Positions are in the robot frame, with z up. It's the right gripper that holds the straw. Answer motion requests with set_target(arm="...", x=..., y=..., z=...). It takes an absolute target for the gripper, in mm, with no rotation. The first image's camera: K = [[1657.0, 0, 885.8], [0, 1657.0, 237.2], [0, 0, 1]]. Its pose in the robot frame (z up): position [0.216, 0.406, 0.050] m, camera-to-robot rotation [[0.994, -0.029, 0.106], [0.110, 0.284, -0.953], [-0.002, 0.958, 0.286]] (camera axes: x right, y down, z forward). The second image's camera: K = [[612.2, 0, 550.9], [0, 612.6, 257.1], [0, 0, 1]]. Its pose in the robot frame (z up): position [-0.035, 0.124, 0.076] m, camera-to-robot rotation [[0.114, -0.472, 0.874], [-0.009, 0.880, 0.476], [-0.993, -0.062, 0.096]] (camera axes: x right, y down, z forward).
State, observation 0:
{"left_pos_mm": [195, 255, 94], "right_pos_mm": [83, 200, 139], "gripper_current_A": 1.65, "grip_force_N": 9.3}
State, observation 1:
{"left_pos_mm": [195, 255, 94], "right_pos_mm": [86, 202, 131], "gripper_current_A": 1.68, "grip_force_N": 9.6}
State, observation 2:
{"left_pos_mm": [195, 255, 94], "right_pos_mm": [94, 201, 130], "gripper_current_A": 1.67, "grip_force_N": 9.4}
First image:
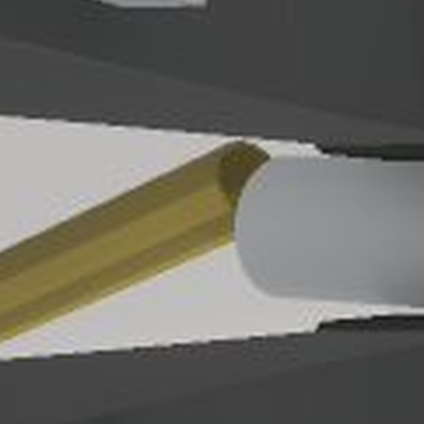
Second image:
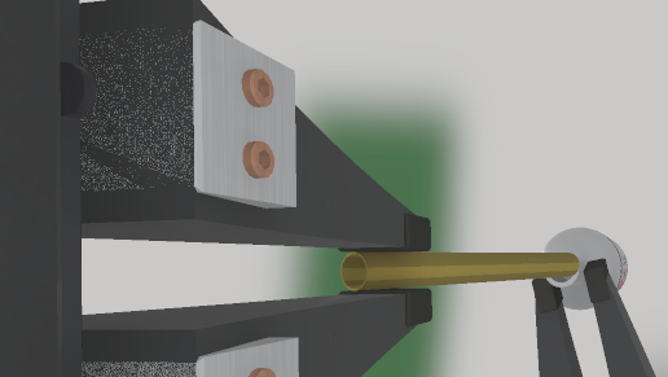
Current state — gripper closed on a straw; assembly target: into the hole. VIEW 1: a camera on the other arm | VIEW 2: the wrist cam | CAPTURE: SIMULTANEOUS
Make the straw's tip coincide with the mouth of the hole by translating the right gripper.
set_target(arm="right", x=98, y=206, z=133)
